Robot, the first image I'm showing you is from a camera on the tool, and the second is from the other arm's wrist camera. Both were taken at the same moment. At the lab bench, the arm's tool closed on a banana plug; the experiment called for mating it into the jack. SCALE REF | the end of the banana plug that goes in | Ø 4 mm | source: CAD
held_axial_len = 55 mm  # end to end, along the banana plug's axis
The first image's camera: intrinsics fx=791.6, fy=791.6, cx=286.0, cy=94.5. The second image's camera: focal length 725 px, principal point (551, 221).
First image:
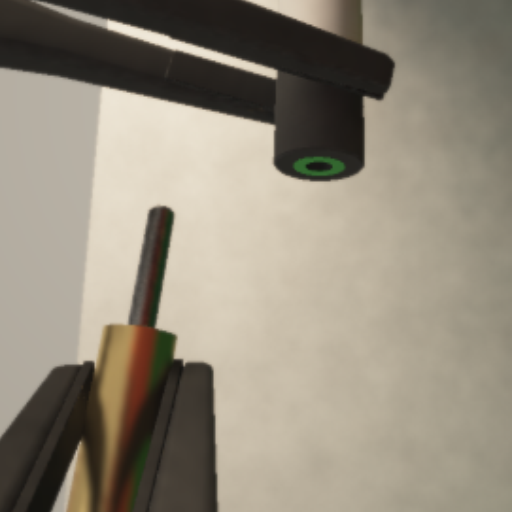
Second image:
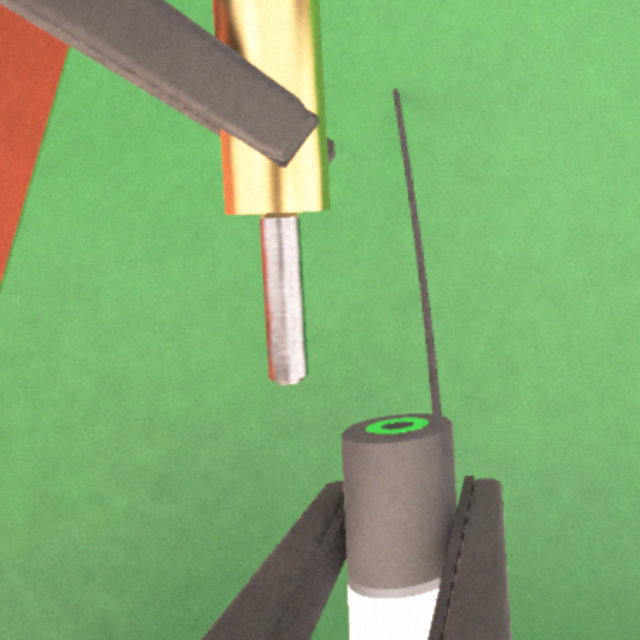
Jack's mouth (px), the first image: (319, 166)
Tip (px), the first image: (162, 208)
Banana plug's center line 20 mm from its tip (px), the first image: (137, 346)
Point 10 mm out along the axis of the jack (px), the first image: (318, 224)
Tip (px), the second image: (289, 381)
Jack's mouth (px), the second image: (397, 425)
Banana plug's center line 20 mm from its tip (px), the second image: (278, 193)
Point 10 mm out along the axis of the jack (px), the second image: (394, 353)
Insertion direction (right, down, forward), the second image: [0.06, 1.00, -0.03]
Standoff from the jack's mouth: 11.1 mm
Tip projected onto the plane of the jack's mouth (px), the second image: (293, 486)
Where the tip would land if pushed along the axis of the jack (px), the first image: (169, 139)
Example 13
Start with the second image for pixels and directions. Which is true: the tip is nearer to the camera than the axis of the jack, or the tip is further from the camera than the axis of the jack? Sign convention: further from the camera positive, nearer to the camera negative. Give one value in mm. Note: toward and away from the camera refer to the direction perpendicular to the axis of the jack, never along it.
-22.4
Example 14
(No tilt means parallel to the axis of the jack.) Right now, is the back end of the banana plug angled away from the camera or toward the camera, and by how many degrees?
Toward the camera, 4 degrees
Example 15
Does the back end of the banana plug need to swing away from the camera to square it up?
Yes
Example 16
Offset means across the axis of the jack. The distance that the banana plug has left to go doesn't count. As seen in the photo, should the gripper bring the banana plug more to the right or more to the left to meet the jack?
It should bring it more to the right.
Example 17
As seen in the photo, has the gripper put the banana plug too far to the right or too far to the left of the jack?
It has put it too far to the left.
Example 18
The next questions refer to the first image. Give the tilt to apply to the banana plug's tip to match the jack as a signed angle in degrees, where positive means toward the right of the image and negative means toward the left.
-4°
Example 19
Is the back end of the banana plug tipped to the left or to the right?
left
